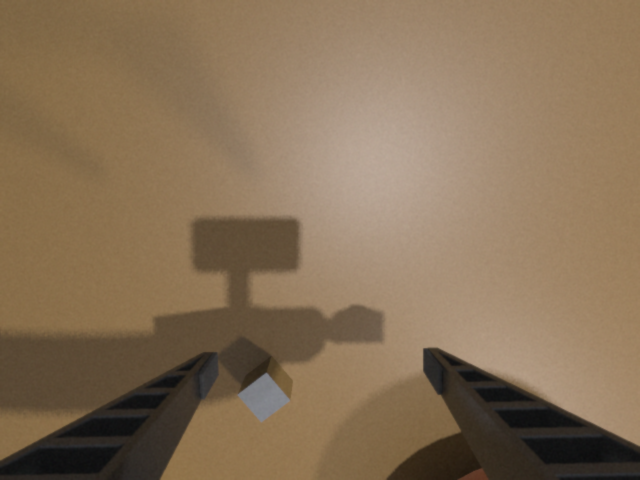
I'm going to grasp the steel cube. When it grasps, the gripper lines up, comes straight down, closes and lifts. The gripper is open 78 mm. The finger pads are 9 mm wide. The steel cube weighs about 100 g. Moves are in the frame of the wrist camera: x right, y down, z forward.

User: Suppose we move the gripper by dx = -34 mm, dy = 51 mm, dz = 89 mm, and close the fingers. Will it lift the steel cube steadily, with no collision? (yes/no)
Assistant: yes
